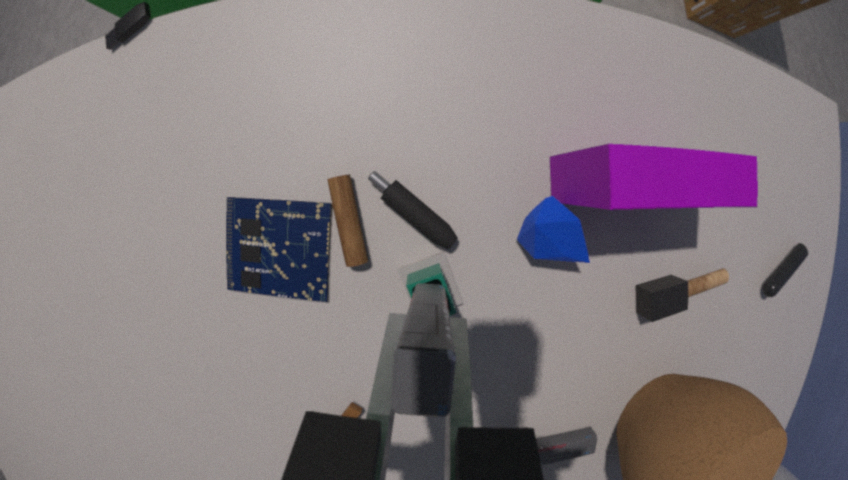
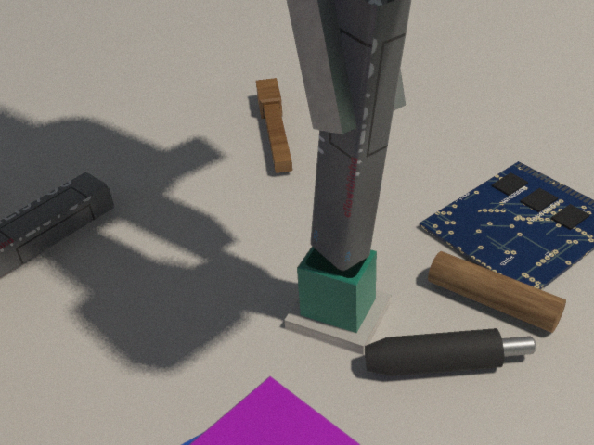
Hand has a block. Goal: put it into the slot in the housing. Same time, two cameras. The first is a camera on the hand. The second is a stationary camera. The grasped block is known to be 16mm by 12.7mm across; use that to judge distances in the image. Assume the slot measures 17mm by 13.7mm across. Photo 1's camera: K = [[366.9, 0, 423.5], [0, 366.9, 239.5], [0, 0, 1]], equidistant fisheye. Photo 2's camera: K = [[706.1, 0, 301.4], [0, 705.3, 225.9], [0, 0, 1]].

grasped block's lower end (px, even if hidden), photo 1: (428, 302)
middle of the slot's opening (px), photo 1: (431, 300)
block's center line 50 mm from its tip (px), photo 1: (426, 335)
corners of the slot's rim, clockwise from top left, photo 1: (410, 287), (439, 277), (452, 311), (423, 322)
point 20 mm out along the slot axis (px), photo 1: (433, 315)
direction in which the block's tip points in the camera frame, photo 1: [0.03, -0.03, 1.00]
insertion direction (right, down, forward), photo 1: [-0.01, -0.14, 0.99]
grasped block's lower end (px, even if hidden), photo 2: (339, 249)
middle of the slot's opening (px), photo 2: (337, 258)
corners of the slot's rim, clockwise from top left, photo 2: (321, 238), (370, 251), (353, 280), (302, 265)
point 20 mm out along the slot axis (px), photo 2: (335, 208)
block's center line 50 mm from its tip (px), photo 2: (356, 114)
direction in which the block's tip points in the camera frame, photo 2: [-0.05, 0.73, 0.68]
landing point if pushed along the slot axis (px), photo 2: (339, 256)
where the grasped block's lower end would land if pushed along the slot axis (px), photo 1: (428, 300)

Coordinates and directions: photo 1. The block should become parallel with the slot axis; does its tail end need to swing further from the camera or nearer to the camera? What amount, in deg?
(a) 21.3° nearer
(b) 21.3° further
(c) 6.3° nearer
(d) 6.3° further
d

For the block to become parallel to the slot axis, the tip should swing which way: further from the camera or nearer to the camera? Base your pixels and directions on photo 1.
nearer

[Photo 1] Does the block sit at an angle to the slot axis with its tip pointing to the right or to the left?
right

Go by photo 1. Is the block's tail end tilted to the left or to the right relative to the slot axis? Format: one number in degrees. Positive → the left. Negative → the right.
1.6

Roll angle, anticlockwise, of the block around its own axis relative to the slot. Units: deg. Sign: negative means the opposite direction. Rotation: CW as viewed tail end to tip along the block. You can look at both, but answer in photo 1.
-24.4

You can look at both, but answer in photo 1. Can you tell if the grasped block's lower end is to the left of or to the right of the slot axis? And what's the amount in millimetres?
left, 1.2 mm

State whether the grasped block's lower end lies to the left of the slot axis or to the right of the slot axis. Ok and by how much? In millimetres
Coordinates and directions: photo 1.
left, 1.2 mm

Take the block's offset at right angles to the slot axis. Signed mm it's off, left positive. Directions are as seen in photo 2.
-0.9 mm

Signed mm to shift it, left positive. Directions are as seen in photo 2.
0.9 mm
